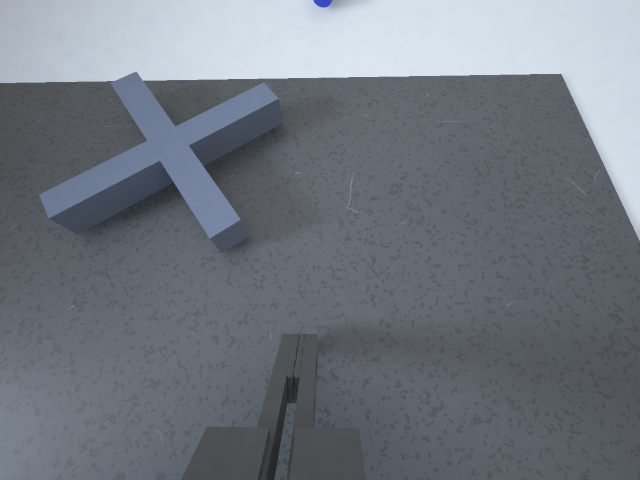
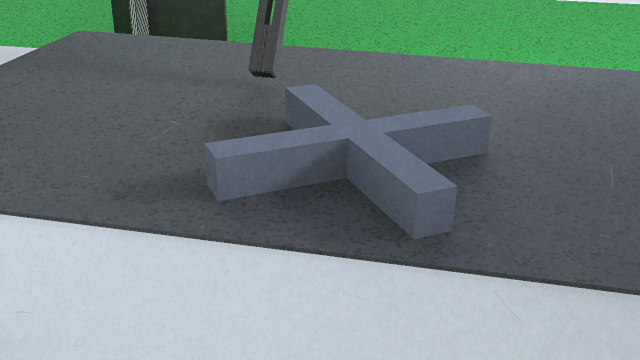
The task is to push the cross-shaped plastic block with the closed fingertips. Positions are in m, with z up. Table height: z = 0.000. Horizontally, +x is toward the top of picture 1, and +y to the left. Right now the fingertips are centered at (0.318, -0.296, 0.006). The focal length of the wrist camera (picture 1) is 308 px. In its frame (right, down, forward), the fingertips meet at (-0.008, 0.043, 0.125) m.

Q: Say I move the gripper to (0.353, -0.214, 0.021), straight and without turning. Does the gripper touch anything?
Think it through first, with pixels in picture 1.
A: Path of the gripper's tip: (300, 344) to (101, 251)
Height above the table: 0.006 m to 0.021 m
Nothing is in the way.
Answer: No.
